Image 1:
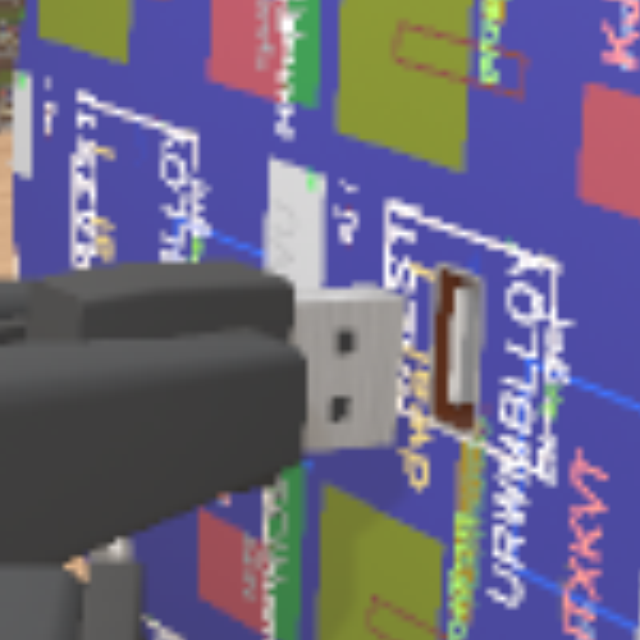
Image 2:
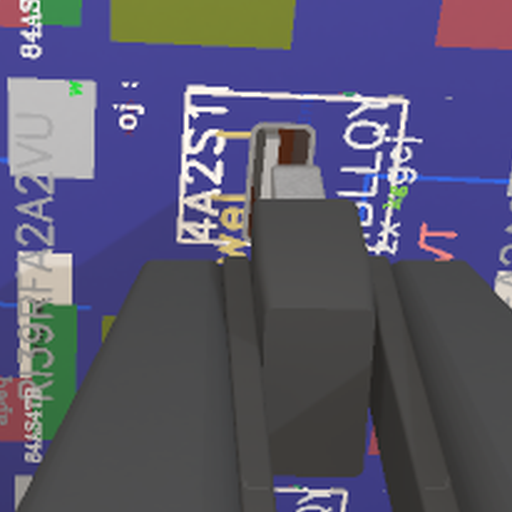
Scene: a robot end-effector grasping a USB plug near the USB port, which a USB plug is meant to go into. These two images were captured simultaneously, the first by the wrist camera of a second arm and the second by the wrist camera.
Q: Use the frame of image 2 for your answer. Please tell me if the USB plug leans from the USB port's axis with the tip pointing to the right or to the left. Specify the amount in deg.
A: 0.7° right
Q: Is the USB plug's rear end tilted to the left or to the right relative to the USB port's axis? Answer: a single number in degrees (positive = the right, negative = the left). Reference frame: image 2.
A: -0.7
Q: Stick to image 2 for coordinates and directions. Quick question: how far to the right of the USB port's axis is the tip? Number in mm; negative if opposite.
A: 1
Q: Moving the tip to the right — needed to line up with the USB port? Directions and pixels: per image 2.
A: No
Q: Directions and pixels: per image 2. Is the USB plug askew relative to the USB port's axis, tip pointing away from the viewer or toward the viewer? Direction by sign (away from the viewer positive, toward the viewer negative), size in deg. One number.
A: 5.4
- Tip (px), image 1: (385, 364)
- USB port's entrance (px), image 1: (455, 351)
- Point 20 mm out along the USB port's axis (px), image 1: (251, 388)
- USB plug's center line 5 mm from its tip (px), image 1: (333, 368)
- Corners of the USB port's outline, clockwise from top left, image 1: (439, 267), (480, 282), (472, 435), (431, 417)
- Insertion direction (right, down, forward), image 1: [0.83, -0.18, 0.54]
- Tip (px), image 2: (292, 222)
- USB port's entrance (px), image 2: (278, 185)
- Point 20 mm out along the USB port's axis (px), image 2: (294, 296)
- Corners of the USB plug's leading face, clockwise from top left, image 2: (271, 164), (319, 164), (313, 279), (267, 278)
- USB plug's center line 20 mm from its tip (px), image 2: (306, 327)
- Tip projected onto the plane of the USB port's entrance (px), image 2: (286, 183)
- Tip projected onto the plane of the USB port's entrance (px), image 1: (462, 350)
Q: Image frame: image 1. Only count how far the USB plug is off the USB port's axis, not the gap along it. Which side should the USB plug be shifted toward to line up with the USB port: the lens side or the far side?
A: the far side
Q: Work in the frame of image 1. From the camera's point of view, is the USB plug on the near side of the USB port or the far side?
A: The near side.
